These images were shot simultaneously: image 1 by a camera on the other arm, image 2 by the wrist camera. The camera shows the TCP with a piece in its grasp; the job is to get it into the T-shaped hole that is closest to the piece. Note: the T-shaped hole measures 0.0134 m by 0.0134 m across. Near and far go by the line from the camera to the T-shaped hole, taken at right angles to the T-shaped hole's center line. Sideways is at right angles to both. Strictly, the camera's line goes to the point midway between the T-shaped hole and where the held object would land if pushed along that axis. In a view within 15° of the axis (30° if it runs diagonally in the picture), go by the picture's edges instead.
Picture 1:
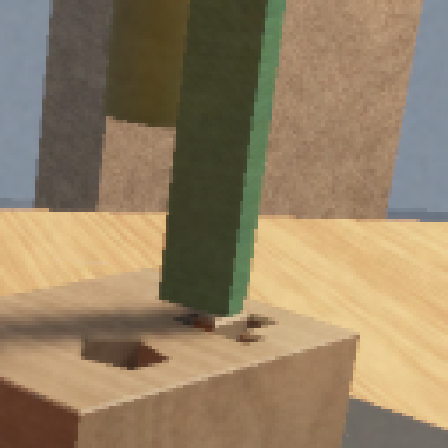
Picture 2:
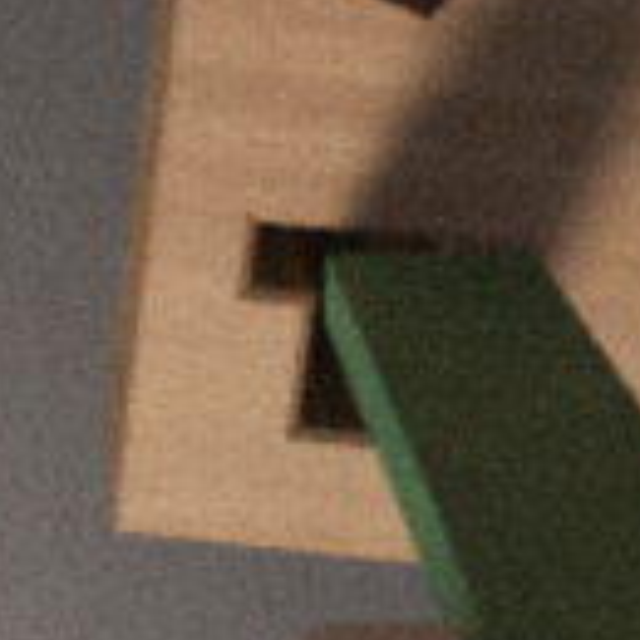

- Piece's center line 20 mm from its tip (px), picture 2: x=475, y=449
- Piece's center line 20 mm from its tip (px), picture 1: x=228, y=181
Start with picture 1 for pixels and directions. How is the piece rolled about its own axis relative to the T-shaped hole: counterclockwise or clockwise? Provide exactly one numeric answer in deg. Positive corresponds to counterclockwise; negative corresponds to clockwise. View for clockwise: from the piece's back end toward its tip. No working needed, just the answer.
6
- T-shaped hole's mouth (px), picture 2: x=348, y=334
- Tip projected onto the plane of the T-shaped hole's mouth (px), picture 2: x=424, y=344
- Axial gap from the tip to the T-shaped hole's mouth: 2.5 mm
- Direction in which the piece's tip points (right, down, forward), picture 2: [0.04, -0.24, 0.97]
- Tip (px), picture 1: x=214, y=301
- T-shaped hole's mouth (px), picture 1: x=235, y=324
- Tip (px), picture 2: x=428, y=354
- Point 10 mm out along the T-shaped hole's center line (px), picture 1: x=244, y=264
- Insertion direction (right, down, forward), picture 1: [-0.06, 0.94, 0.32]
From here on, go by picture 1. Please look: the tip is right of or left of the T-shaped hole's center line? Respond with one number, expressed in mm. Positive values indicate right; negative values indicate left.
-3.9
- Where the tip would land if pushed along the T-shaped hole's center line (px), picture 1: x=212, y=316
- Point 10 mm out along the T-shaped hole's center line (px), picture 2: x=364, y=378
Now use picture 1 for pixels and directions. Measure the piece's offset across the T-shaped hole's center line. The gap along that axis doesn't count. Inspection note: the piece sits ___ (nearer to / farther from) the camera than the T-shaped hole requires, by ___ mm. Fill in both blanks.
Farther from, 2.9 mm
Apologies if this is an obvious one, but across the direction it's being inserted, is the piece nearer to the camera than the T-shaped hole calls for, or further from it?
further
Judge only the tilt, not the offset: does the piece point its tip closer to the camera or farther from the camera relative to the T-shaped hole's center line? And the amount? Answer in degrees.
0 deg
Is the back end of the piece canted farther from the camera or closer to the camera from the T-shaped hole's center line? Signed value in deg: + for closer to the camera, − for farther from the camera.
0
